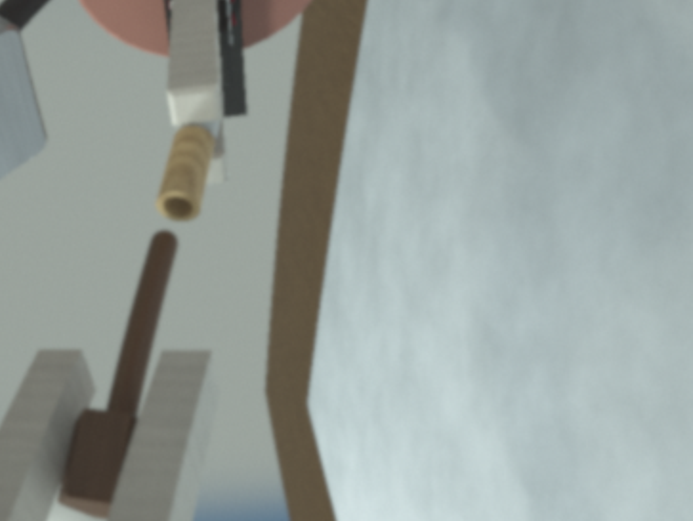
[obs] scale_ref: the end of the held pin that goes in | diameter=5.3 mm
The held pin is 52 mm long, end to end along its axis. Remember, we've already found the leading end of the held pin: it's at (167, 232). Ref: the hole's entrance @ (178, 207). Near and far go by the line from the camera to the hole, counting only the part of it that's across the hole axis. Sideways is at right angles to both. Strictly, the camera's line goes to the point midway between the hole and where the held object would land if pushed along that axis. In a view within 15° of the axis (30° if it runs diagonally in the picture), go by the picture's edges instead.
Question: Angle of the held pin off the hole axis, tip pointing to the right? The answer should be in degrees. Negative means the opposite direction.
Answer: 3

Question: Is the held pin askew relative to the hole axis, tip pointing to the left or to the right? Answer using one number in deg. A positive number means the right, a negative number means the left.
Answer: 3

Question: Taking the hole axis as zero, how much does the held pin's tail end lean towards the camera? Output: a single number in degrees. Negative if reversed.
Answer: -1

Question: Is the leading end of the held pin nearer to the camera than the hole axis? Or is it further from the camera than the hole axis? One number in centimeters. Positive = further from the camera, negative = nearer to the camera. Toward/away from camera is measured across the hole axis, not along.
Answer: 0.78

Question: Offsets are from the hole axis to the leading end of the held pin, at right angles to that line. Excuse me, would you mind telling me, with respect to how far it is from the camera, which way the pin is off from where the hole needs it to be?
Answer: Too far from the camera

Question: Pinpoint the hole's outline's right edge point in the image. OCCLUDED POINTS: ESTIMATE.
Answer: (193, 210)

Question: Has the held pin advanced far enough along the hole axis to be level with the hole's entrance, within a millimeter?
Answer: Yes

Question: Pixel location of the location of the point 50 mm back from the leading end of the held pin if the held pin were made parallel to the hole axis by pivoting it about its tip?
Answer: (120, 501)

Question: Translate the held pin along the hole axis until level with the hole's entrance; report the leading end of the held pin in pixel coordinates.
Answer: (167, 232)

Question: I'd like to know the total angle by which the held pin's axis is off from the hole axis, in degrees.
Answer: 3°
